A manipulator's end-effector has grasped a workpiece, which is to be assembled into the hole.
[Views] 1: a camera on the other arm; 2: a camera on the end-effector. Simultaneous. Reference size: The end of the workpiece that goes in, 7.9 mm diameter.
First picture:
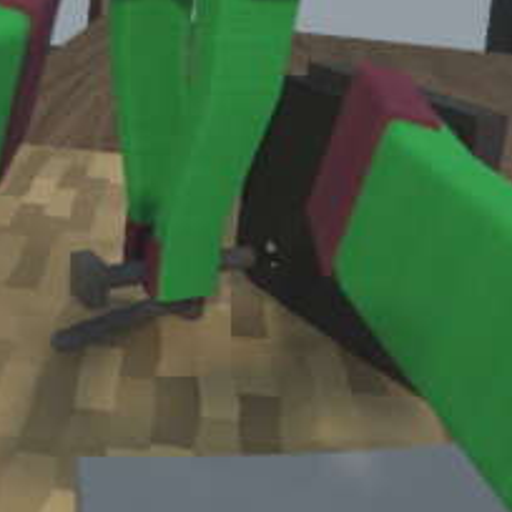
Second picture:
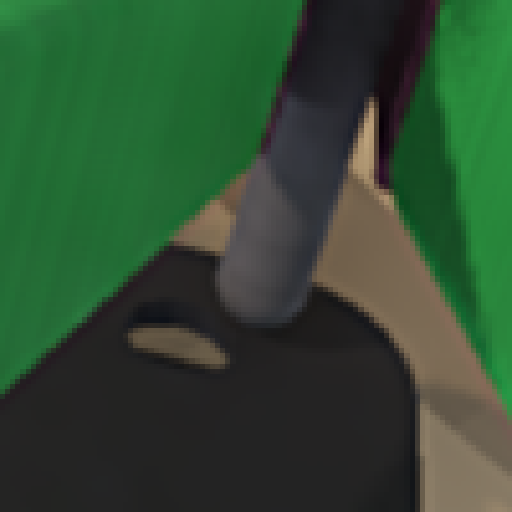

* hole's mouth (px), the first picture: x=268, y=254
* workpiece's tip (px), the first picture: x=255, y=255
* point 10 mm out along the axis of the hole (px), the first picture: x=244, y=258
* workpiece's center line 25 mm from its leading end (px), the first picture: x=192, y=265
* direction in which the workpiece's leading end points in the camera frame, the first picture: [0.86, -0.02, 0.52]
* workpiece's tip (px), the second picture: x=251, y=317
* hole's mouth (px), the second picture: x=182, y=333
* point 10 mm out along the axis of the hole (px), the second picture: x=212, y=231
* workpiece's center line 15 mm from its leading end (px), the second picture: x=300, y=164
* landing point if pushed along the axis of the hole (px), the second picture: x=246, y=333
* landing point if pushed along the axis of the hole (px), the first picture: x=258, y=254

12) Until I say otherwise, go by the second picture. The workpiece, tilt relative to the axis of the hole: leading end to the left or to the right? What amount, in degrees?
1 degree left

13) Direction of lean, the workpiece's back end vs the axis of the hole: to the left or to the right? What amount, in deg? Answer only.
1 degree right

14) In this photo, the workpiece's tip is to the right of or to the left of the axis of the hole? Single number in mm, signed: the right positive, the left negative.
5.3

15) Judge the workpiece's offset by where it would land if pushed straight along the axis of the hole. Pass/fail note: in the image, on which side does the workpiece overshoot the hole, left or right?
Right

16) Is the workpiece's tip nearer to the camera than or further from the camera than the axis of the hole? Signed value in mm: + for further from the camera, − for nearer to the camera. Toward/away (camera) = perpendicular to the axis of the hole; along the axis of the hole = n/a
2.7

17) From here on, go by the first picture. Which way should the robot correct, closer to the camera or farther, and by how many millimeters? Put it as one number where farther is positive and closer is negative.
-5.9 mm

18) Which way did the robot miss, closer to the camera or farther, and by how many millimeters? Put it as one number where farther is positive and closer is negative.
+5.9 mm

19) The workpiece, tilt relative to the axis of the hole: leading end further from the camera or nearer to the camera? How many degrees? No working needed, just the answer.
1 degree nearer
